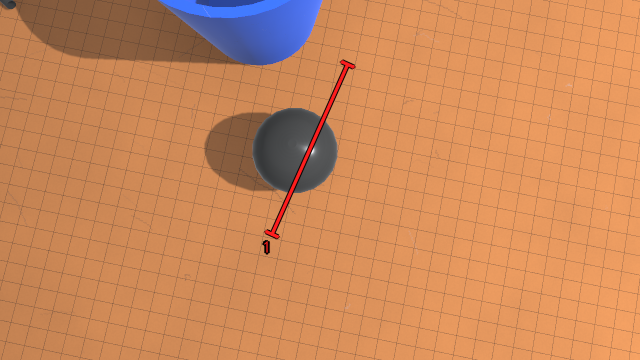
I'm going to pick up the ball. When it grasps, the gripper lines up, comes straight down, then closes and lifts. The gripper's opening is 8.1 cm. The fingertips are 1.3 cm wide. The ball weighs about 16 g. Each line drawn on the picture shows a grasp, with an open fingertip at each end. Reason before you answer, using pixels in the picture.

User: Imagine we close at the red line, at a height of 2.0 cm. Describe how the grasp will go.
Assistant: Open fingertips: (272, 234) and (347, 64)
Way in: clear.
The fingers overlap it by 1.7 cm from their tips.
Width at the pads: 3.6 cm
Once gripped, the pads press on it about 10° from head-on.
Weight: about 16 g
Center of mass: (295, 150), 0.6 cm horizontally from the middle of where it's gripped
The pads can hold that.
Answer: It's held firmly, and lifts cleanly.
